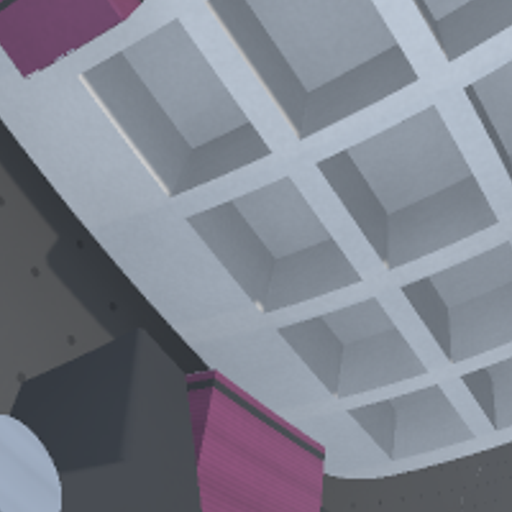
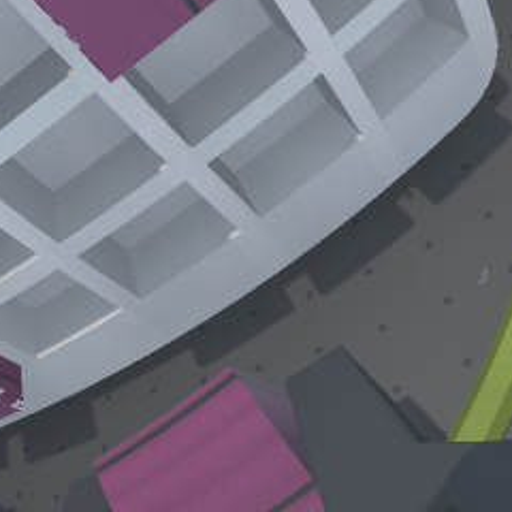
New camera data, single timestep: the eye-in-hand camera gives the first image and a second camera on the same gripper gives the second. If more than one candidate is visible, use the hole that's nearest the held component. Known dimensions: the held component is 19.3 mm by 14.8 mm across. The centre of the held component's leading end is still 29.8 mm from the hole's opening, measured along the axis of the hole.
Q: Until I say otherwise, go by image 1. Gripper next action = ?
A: Tilt the held component's back end 6 deg left and 8 deg toward the camera, pivoting on its leading end. Move the held component 2 mm right and 3 mm away from the camera. Then guide it straight in.
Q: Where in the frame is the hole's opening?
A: [275, 251]
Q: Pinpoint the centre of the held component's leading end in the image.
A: [206, 423]
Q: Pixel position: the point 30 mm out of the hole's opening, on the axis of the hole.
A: [224, 443]
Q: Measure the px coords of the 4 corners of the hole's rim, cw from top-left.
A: [185, 218], [288, 175], [363, 280], [262, 314]
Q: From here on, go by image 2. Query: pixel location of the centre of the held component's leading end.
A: [196, 430]
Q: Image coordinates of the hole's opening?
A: [161, 245]
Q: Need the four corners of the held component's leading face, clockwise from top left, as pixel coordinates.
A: [91, 461], [228, 364], [289, 394], [169, 479]
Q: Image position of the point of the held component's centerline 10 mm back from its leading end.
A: [236, 497]
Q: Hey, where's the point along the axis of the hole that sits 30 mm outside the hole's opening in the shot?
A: [224, 418]
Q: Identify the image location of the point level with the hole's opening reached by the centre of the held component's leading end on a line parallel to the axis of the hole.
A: [141, 257]
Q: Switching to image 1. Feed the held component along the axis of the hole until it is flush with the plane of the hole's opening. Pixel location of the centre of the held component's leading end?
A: [262, 232]
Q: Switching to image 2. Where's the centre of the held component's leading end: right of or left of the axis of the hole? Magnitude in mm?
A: left, 3 mm
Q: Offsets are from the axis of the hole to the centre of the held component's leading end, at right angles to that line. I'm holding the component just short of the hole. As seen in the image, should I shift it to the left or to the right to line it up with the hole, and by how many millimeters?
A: To the right, 3 mm
